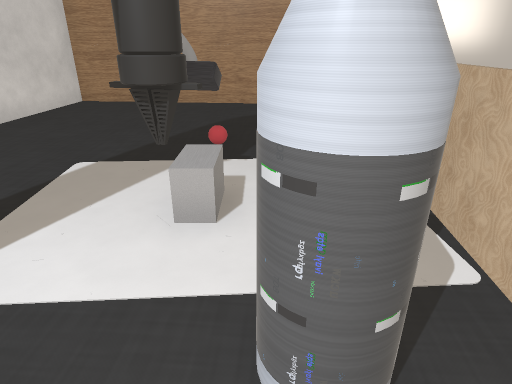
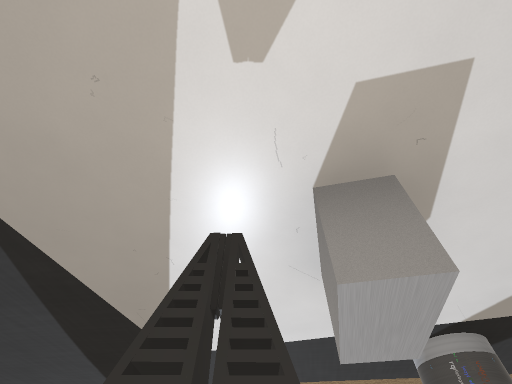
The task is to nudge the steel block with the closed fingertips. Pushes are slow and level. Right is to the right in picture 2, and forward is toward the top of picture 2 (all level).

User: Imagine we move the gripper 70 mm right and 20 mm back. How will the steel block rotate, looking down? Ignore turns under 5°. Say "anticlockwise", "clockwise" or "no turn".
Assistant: clockwise
